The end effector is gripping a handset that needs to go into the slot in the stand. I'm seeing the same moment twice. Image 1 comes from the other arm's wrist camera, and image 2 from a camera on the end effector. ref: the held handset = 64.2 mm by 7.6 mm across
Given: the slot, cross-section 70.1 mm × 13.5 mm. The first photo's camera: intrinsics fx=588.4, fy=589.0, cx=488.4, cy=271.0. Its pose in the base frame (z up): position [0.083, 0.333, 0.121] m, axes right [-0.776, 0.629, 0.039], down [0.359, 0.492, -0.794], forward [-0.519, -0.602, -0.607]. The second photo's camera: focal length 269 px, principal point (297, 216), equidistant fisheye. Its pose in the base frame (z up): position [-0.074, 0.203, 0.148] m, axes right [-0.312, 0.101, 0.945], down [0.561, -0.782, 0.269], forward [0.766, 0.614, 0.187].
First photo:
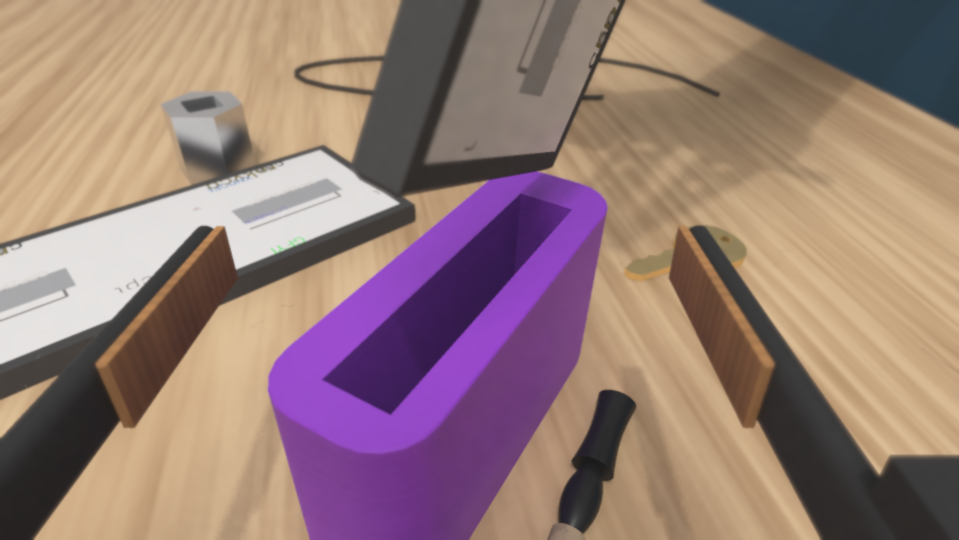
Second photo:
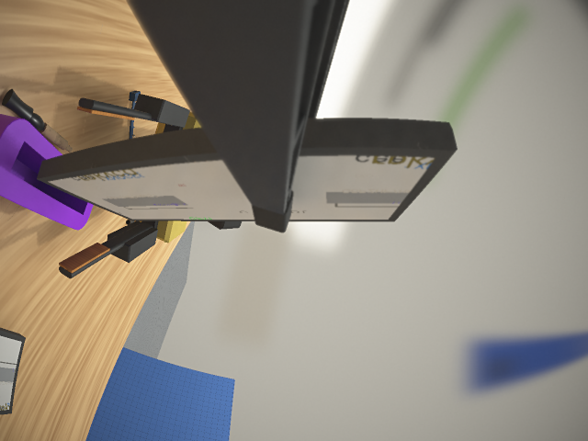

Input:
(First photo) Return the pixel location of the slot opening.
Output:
(471, 278)
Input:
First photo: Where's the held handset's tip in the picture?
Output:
(476, 173)
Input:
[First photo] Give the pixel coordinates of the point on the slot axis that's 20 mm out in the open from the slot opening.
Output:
(473, 188)
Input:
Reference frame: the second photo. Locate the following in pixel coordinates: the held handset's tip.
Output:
(90, 195)
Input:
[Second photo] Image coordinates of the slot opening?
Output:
(57, 185)
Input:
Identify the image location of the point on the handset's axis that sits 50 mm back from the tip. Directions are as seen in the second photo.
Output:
(173, 190)
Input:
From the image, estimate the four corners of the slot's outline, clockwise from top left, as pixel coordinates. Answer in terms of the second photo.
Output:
(24, 140), (90, 194), (83, 215), (10, 171)
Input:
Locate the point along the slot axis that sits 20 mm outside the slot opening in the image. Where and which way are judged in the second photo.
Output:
(85, 195)
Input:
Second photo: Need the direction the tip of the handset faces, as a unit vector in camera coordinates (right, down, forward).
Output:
[-0.99, 0.00, 0.12]
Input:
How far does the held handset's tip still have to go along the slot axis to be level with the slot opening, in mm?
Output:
23.1 mm
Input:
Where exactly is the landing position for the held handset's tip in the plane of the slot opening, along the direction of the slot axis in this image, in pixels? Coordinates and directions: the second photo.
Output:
(57, 184)
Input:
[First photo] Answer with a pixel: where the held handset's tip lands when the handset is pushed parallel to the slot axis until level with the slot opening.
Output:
(473, 278)
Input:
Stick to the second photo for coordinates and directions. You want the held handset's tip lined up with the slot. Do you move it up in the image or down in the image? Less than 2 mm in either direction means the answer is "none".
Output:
none
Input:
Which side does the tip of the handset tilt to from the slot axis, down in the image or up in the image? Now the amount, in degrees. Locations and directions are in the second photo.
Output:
Down, 13.0 degrees
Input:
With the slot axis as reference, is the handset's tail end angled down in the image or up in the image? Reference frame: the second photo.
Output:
Up
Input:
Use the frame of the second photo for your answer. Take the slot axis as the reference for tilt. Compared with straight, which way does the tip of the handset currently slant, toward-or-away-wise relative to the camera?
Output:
Away from the camera
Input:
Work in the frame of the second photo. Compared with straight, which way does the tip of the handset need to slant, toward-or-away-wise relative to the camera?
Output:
Toward the camera
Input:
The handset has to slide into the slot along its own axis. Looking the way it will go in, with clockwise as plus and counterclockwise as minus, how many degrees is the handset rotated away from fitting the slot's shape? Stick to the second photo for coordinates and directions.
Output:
-1.6°
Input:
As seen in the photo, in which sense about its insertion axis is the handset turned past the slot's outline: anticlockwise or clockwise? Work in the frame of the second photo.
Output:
anticlockwise
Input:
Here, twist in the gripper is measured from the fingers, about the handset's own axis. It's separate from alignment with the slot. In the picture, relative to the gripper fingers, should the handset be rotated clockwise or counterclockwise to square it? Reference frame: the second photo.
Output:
It should be rotated clockwise.
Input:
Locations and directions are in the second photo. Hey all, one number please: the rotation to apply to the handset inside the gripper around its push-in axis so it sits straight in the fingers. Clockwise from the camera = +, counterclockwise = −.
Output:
10.9°
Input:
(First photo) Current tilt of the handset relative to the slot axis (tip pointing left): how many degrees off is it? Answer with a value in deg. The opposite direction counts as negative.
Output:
19.4
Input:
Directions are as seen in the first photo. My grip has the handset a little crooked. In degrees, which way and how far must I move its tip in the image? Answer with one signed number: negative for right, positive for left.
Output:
-19.4°
